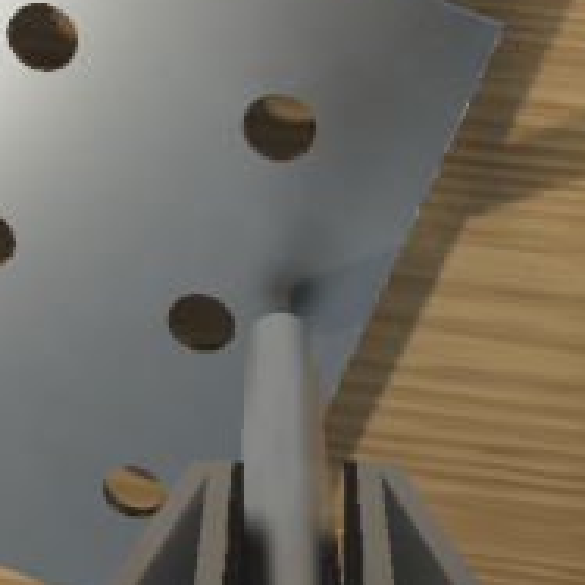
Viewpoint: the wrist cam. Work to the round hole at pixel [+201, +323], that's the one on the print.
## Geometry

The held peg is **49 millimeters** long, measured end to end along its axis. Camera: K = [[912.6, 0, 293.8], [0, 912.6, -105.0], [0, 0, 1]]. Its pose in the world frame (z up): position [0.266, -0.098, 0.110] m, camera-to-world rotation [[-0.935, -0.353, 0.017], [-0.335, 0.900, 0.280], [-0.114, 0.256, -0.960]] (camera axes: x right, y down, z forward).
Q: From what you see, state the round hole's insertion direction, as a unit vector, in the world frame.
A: [0.00, 0.00, -1.00]
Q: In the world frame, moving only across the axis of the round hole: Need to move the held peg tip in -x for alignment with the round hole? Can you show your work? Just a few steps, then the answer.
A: Move right ≈ -9.8 mm, along [-0.99, -0.13, 0.00]
Move away from the camera ≈ 4.0 mm, along [-0.13, 0.99, 0.00]
x: -9.8 × -0.99 + 4.0 × -0.13 = 9.2 mm
Answer: no
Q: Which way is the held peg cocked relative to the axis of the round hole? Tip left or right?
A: left
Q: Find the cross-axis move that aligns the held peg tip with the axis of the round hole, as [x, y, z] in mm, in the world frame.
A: [9.2, 5.3, 0.0]
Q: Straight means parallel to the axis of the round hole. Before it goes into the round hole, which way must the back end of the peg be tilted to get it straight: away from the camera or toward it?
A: The back end must be tilted 10° away from the camera.
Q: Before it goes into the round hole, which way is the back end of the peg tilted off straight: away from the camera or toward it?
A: The back end is tilted 10° toward the camera.
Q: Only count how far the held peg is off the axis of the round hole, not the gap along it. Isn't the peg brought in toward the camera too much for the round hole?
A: Yes
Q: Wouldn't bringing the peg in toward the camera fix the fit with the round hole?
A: No
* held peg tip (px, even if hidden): [279, 342]
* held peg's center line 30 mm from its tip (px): [290, 552]
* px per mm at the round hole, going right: 7.9
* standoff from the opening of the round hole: 4.2 mm
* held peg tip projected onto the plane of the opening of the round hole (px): [283, 317]
